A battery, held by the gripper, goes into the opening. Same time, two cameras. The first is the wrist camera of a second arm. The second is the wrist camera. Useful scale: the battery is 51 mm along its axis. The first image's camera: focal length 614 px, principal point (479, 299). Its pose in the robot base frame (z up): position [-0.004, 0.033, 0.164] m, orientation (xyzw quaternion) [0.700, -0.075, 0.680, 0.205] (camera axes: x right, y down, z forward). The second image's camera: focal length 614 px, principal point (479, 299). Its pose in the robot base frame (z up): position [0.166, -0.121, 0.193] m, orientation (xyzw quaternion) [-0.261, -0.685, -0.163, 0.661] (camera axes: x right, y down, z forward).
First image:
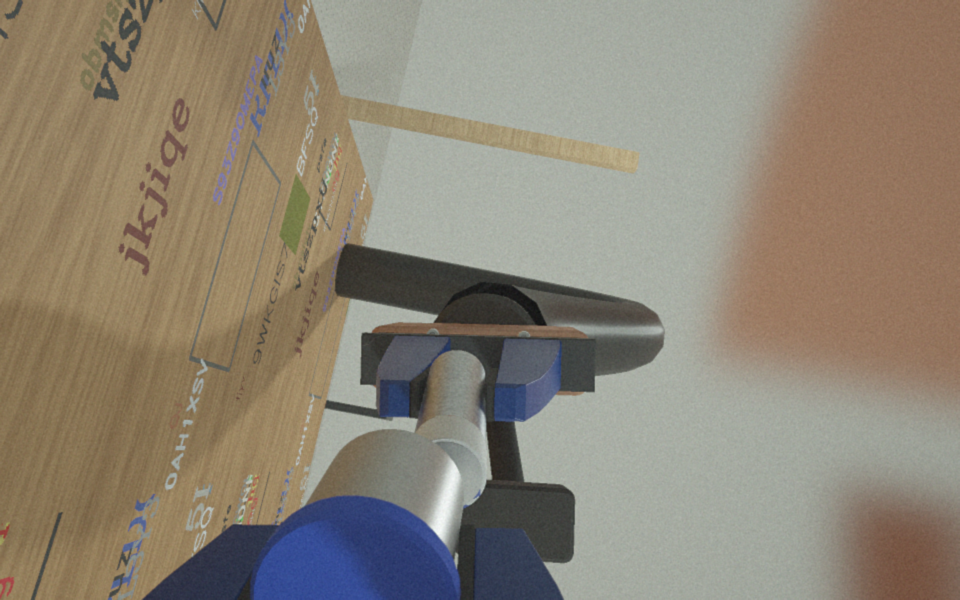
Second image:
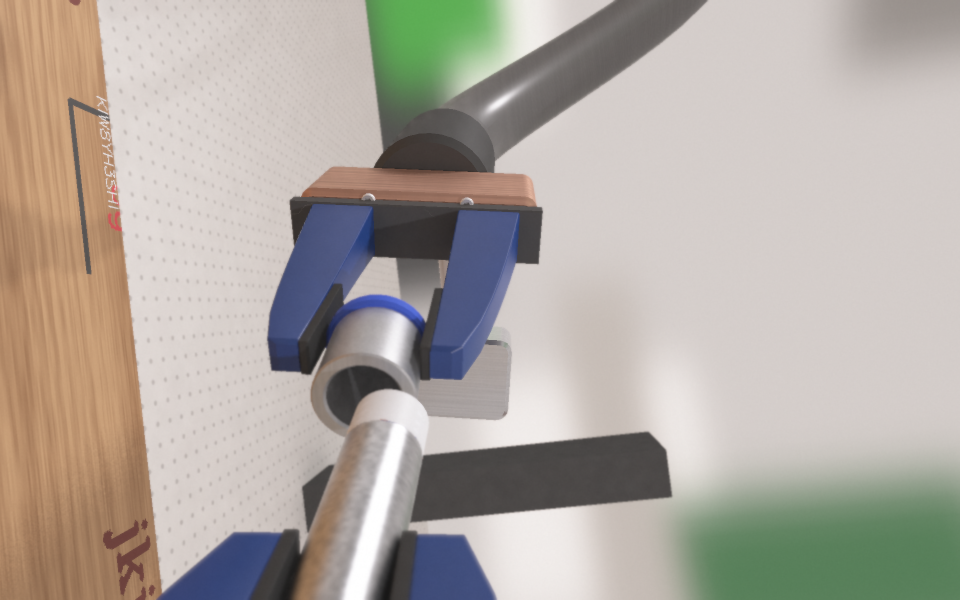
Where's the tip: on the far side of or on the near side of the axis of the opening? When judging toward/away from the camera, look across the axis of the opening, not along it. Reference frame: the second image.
Near side

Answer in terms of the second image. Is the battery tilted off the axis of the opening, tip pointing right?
Yes

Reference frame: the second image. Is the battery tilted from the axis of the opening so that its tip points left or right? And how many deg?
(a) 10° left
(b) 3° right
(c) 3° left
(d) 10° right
b
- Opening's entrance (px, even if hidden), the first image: (395, 492)
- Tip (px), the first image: (445, 476)
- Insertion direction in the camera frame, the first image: [-0.06, 0.22, -0.97]
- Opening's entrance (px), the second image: (363, 399)
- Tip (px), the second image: (392, 419)
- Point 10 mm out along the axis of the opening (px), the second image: (355, 429)
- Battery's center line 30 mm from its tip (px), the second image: (357, 540)
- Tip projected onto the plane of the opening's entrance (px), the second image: (397, 392)
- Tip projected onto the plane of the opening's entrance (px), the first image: (438, 505)
